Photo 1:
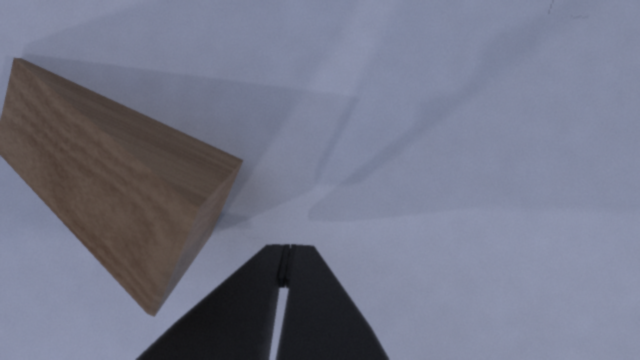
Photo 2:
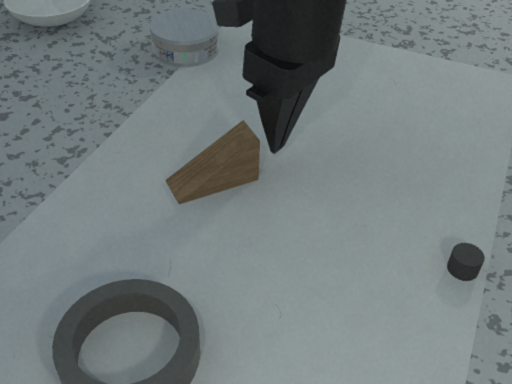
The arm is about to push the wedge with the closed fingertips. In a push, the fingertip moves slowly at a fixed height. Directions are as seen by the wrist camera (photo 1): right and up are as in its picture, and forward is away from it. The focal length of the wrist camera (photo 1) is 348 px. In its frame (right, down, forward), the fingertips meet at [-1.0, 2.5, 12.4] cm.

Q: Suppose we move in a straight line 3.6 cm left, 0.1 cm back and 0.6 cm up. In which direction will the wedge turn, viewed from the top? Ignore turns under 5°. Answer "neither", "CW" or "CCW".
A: CW

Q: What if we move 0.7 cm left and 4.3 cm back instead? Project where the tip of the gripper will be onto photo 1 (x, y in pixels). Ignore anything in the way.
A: [246, 285]

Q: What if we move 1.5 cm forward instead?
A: [293, 241]
